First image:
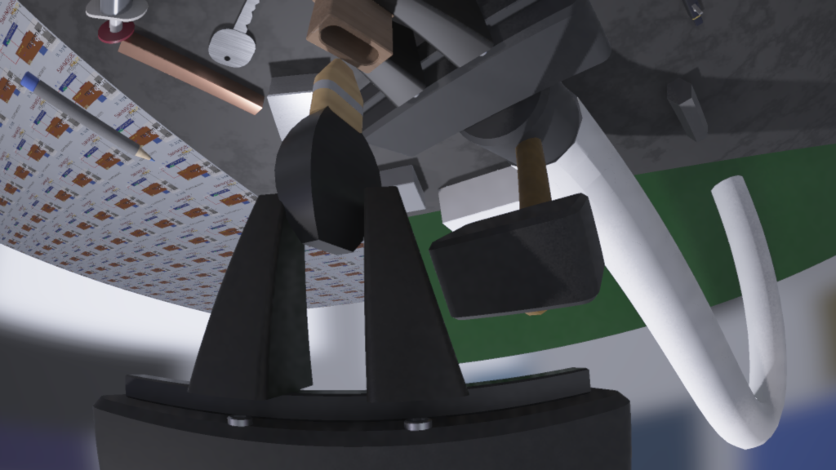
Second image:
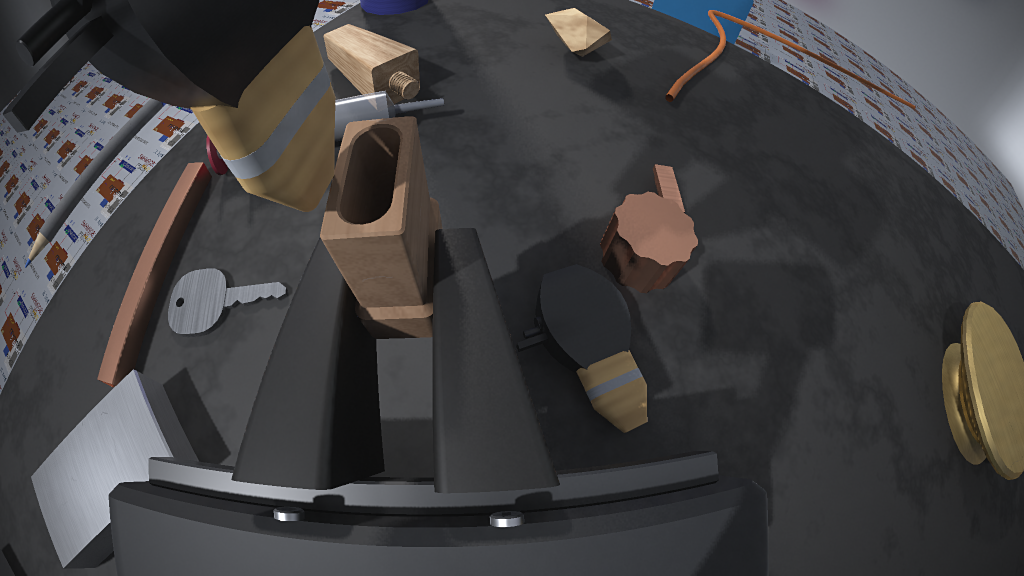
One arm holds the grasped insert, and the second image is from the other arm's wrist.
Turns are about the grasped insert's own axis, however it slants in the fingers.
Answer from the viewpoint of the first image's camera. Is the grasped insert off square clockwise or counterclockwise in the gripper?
counterclockwise

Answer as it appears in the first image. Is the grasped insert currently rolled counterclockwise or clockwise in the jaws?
counterclockwise

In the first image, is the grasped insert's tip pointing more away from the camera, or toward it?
away

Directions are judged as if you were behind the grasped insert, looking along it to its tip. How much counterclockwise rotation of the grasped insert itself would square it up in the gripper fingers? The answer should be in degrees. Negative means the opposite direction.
-29
